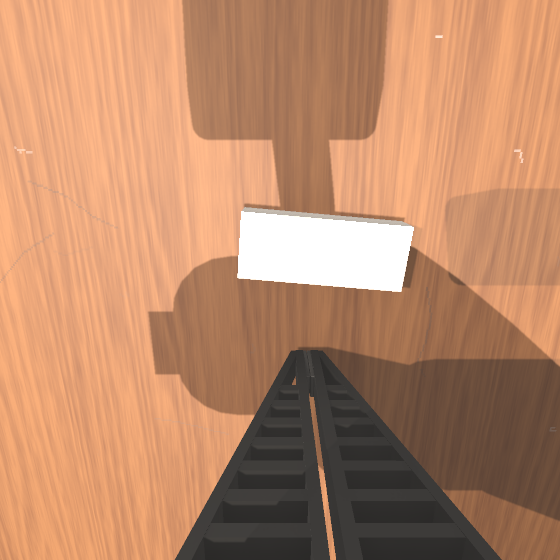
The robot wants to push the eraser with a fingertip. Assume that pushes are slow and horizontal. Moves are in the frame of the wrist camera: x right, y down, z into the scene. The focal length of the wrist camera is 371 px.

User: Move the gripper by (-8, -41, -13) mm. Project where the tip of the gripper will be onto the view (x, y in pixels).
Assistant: (286, 248)

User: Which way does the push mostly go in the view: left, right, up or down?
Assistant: up

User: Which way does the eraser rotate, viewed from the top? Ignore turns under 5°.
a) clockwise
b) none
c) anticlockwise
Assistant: a
